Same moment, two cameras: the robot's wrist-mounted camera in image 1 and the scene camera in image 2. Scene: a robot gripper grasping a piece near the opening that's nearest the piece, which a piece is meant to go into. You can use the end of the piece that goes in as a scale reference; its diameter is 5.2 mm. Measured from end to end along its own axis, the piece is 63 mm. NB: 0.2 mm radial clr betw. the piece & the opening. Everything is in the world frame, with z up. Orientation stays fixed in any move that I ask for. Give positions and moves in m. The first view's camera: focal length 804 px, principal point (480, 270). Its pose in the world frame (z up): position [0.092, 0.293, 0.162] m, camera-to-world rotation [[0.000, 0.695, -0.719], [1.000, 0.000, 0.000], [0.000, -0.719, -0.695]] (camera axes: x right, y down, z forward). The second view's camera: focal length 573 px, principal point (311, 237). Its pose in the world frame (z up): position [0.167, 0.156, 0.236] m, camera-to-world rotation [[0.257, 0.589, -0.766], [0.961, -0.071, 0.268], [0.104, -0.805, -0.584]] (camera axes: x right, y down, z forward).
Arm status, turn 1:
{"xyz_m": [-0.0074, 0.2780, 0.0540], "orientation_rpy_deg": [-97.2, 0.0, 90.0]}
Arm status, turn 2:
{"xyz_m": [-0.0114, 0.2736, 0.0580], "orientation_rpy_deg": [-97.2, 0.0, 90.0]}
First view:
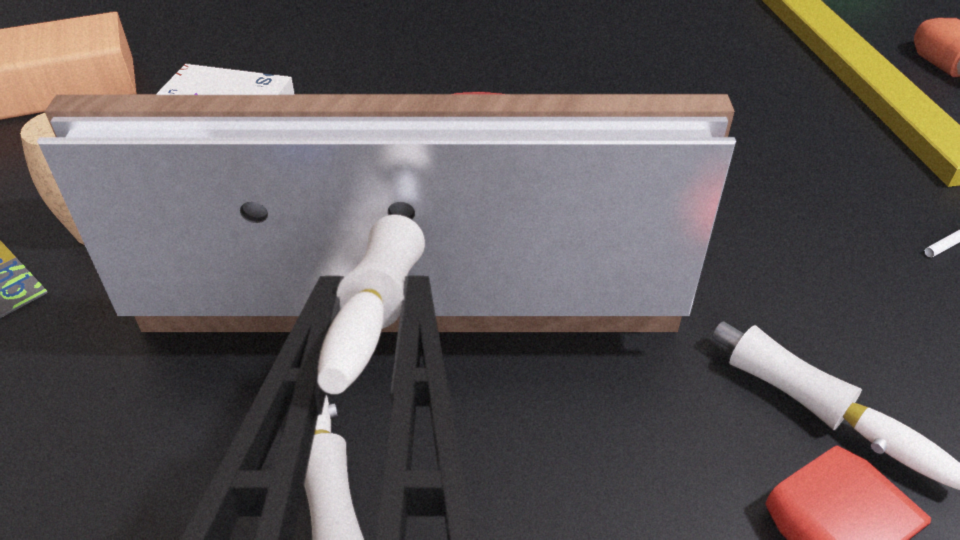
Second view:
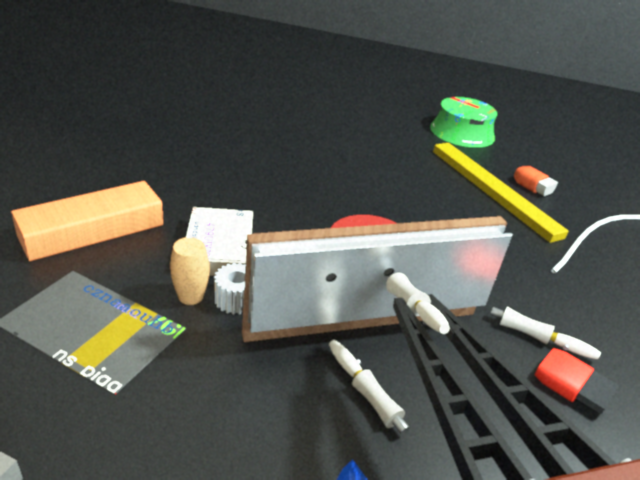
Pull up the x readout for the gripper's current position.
-0.0114
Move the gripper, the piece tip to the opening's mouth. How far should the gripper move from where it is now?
[-0.0042, -0.0003, 0.0012]
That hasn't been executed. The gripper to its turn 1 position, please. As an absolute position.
[-0.0074, 0.2780, 0.0540]
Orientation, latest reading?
[-97.2, 0.0, 90.0]
